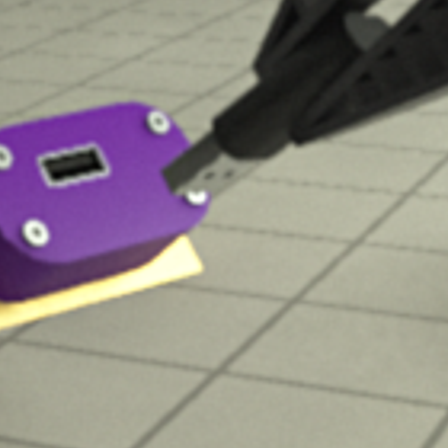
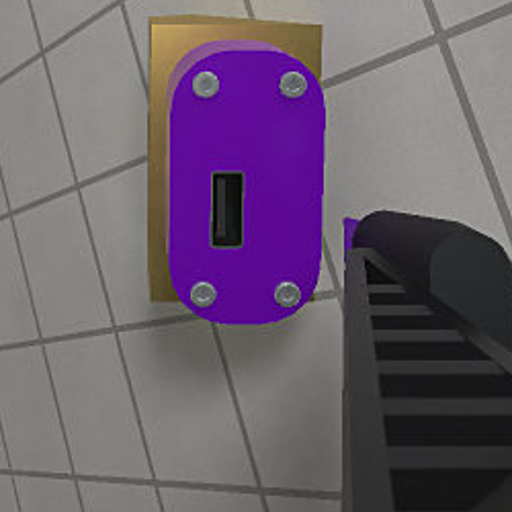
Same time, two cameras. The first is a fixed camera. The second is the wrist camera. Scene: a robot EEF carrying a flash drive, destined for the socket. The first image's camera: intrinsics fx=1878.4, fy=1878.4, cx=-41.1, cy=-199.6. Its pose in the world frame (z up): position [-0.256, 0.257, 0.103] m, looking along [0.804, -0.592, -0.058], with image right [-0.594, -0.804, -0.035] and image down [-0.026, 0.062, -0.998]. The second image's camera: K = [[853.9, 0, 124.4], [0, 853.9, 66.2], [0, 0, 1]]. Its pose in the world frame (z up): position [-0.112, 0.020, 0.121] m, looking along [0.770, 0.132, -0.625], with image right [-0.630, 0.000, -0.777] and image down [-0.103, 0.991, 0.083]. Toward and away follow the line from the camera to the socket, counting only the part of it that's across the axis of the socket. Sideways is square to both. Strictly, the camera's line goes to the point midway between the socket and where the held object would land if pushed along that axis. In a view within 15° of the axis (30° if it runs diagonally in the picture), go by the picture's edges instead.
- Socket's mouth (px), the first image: [73, 165]
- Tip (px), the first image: [187, 181]
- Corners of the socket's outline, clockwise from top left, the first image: [38, 159], [95, 146], [107, 171], [50, 184]
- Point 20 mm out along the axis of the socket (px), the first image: [134, 104]
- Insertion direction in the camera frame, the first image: [-0.44, 0.61, 0.66]
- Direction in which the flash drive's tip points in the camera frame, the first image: [-0.62, 0.63, 0.48]
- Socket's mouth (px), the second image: [227, 209]
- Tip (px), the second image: [360, 261]
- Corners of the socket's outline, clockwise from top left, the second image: [213, 172], [242, 172], [241, 246], [212, 246]
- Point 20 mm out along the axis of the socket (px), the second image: [244, 252]
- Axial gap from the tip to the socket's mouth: 23 mm
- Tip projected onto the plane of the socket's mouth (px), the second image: [321, 210]
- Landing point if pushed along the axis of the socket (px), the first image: [113, 249]

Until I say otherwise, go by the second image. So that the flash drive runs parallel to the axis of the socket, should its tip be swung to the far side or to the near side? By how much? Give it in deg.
13° to the near side

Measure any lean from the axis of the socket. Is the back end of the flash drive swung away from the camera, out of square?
No

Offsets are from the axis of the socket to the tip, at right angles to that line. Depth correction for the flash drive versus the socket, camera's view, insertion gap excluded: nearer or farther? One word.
nearer

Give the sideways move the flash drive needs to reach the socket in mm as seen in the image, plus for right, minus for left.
-13 mm

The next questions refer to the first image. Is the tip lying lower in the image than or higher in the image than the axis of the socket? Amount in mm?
14 mm lower

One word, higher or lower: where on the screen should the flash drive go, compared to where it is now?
higher
